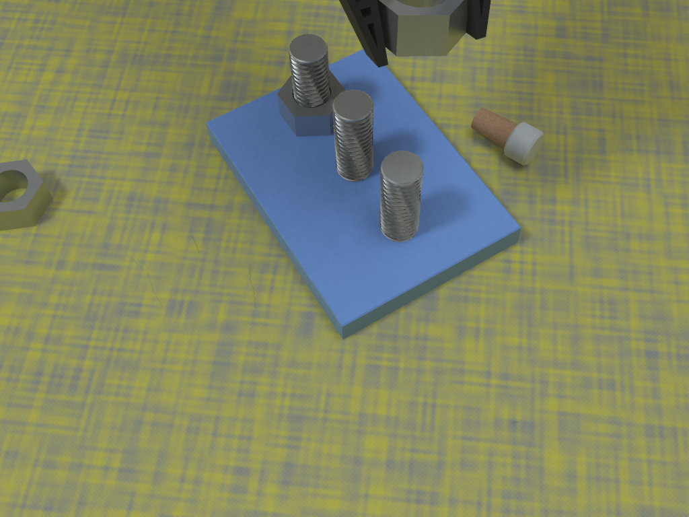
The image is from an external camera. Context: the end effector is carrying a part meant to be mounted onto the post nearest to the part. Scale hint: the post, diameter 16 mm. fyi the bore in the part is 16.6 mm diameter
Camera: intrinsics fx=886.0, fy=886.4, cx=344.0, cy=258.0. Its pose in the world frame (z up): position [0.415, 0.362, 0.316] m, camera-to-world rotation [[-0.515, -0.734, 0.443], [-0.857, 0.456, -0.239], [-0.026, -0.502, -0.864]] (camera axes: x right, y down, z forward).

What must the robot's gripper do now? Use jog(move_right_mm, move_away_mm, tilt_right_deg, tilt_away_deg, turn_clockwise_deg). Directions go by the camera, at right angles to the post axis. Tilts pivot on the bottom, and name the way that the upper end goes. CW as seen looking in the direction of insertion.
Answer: jog(-2.7, -5.5, 0, -15, 0)
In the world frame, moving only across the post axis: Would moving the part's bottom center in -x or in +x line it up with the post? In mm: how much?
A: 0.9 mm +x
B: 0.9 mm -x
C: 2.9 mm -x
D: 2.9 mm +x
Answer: C
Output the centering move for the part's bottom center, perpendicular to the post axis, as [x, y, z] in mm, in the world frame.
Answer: [-2.9, 5.4, 0.0]
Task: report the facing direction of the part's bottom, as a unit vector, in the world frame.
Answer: [-0.21, 0.16, -0.96]
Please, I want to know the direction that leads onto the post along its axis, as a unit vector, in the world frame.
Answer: [0.00, 0.00, -1.00]
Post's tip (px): (402, 166)
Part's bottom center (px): (417, 34)
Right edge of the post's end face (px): (421, 167)
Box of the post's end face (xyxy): [382, 150, 421, 182]
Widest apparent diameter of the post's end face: 40 px
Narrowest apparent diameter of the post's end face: 32 px
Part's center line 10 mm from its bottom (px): (419, 4)
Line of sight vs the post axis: 36°
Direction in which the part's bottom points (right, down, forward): [0.00, 0.71, 0.70]
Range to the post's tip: 32.5 cm
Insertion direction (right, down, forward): [0.03, 0.50, 0.86]
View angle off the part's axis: 60°
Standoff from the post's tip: 61.5 mm
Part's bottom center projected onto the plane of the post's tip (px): (410, 155)
